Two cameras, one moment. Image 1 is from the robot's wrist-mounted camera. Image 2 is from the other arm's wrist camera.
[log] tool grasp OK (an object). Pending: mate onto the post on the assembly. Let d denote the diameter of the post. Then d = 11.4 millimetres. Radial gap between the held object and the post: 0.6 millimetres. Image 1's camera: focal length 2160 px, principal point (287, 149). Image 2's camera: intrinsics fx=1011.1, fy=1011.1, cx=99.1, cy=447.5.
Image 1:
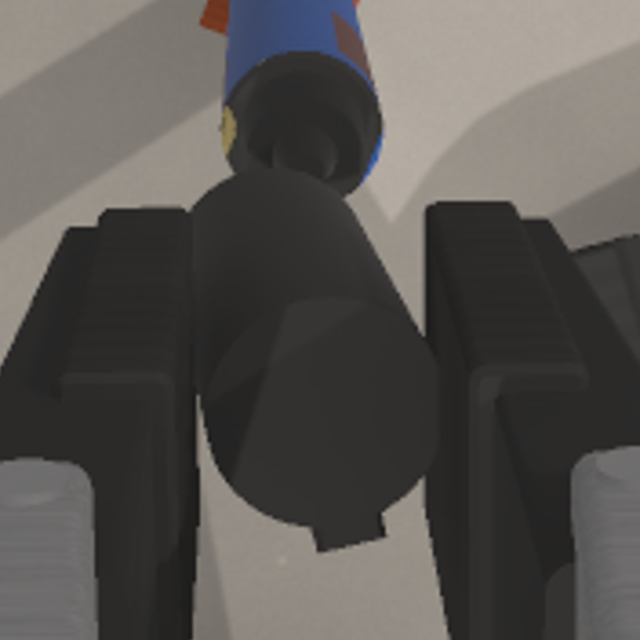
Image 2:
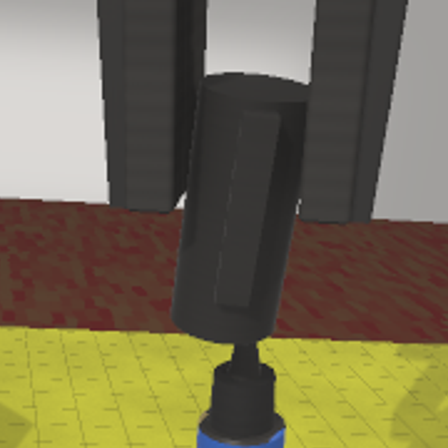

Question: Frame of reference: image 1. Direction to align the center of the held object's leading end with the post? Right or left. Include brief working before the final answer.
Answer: Leading end at (269, 262), post at (305, 173)
Gap along the axis ≈ 5.5 mm
Pushed straight on, it lands at (269, 244)
Its miss has a component of 40.3 px left
Scale that way ≈ 11.72 px/mm
Offset = 40.3 / 11.72 = 3.4 mm
Answer: right
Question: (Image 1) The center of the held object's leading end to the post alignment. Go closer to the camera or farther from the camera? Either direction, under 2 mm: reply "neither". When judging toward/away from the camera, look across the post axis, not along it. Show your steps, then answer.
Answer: Image 1: leading end at (269, 262), post at (305, 173)
Image 2: leading end at (222, 321), post at (246, 339)
Let g be the gap along the axis, d the offset away from image 1's camera, and s the offset to the right in image 1
s ≈ -3.4 mm
In image 1 it looks 7.1 mm out along the axis: 0.25 g + 0.97 d + 0.04 s = 7.1
In image 2 it looks 2.6 mm out along the axis: 0.91 g - 0.42 d - 0.03 s = 2.6
Solving: g = 5.5 mm, d = 6.0 mm
Answer: closer
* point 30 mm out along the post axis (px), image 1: (314, 279)
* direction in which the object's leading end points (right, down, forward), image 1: [-0.12, -0.23, 0.97]
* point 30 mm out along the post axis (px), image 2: (257, 154)
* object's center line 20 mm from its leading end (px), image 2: (241, 197)
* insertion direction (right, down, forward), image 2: [0.02, 0.86, 0.52]
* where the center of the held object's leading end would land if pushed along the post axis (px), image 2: (220, 353)
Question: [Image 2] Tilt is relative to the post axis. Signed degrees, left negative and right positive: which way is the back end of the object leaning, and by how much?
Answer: +6°
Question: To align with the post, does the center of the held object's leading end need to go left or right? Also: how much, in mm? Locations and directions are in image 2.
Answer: 4.0 mm right
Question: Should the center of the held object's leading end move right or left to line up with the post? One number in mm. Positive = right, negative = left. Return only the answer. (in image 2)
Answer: 4.0
